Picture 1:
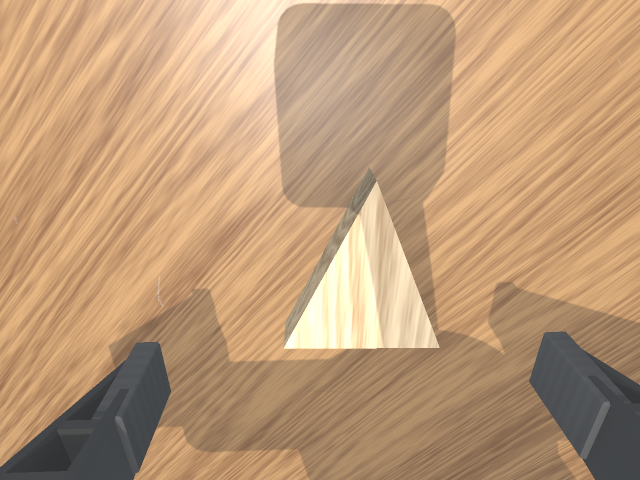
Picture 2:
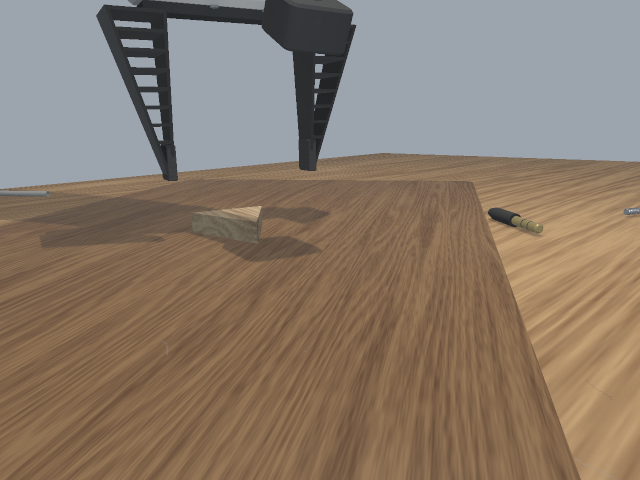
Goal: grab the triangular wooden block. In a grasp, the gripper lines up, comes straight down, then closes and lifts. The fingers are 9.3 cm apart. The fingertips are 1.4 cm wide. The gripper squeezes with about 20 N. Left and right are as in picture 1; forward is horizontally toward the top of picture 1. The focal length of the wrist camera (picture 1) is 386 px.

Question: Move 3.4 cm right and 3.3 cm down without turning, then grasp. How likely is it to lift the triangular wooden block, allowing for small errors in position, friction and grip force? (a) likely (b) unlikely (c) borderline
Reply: b

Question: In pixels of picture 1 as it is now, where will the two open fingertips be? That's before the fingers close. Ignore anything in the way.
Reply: (305, 291) and (584, 285)
